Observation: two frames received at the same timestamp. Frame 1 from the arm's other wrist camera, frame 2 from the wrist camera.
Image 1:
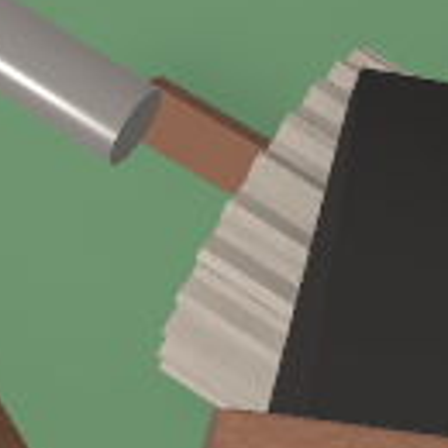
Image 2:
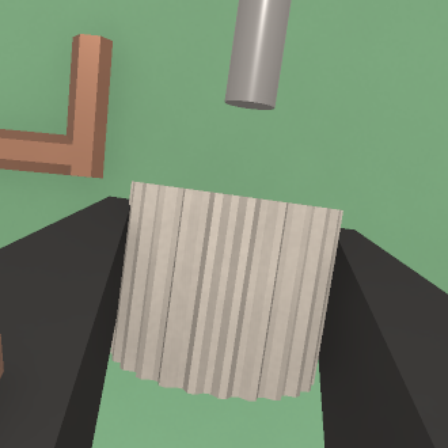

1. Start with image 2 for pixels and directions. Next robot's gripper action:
It's lined up and straight, so push it straight on.
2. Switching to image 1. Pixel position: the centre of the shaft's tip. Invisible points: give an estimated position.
[135, 127]
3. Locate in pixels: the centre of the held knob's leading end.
[266, 210]
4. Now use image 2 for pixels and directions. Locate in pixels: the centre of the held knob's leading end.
[236, 195]
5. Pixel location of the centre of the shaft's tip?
[249, 105]
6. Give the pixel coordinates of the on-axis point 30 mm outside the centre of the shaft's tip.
[215, 339]
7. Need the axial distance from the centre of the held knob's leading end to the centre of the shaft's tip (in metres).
0.0112 m
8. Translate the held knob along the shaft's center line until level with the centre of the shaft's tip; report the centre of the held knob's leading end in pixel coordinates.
[249, 105]
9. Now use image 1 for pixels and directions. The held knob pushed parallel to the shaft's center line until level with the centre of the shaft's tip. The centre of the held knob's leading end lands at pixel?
[135, 127]
